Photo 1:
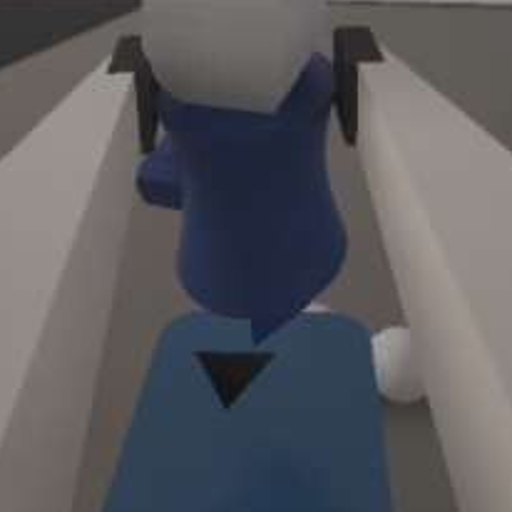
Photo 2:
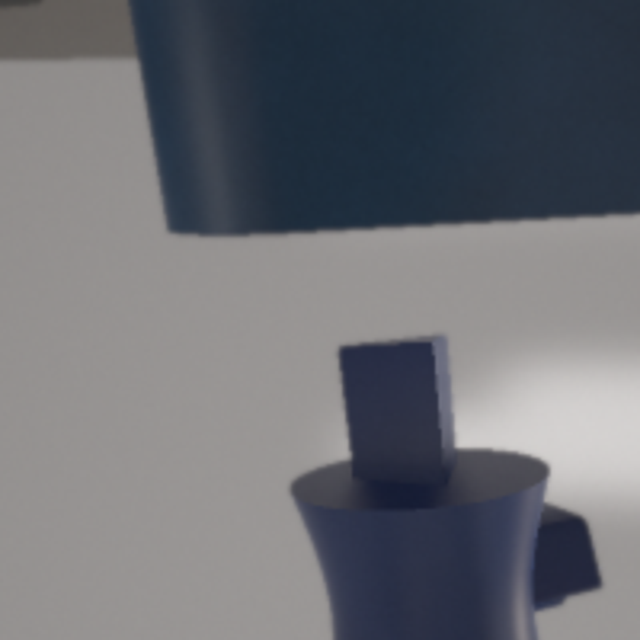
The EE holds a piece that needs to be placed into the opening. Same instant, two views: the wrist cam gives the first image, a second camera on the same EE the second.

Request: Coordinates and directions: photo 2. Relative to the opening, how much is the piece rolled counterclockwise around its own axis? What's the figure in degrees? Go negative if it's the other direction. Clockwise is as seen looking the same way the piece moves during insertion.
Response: -16.4

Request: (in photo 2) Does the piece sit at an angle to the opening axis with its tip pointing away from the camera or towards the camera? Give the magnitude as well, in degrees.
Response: 8.9° away

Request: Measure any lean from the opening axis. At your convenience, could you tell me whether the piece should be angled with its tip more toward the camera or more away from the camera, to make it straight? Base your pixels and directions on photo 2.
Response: Toward

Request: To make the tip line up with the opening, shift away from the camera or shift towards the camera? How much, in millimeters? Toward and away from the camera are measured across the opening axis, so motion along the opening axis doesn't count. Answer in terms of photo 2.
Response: 7 mm away

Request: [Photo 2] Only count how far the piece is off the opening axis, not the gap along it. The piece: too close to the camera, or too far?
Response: Too close

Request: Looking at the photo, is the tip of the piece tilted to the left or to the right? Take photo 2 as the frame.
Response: To the left.

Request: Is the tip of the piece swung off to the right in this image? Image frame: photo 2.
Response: No.
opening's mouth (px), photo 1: (232, 370)
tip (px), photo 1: (268, 314)
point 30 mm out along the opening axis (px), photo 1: (226, 255)
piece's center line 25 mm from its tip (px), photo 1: (259, 222)
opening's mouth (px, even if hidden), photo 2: (466, 186)
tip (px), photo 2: (405, 340)
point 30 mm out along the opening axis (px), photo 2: (471, 397)
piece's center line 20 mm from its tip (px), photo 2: (419, 478)
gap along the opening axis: 19 mm
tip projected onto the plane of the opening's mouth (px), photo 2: (396, 193)
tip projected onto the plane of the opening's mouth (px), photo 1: (272, 390)
